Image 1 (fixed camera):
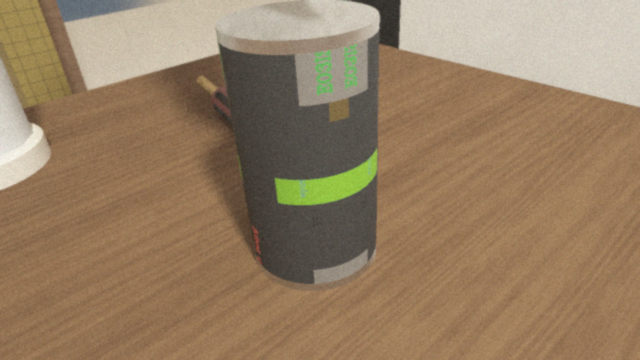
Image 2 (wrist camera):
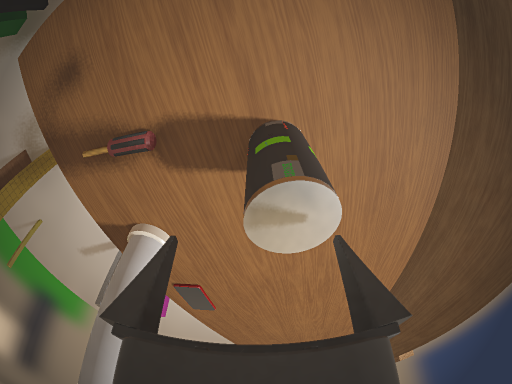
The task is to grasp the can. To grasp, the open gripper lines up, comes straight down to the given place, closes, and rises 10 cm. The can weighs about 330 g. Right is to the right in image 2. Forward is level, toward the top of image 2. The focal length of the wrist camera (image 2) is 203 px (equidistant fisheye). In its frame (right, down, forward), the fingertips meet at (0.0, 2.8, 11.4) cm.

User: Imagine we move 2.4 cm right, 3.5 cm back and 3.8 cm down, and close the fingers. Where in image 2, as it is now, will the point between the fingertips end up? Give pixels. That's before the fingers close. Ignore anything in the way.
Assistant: (283, 232)

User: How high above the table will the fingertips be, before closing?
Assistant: 10.1 cm

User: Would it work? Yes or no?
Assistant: No

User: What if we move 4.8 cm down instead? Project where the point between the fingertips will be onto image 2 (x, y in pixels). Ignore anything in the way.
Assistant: (255, 192)

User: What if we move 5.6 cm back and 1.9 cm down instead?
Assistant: (255, 265)

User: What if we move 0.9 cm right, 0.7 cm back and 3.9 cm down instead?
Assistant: (267, 206)

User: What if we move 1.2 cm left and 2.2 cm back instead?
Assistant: (237, 262)

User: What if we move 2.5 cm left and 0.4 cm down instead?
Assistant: (212, 234)

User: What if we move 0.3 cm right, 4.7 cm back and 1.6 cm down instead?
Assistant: (259, 263)

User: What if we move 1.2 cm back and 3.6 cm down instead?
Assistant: (255, 215)

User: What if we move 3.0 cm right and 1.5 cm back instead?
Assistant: (303, 254)
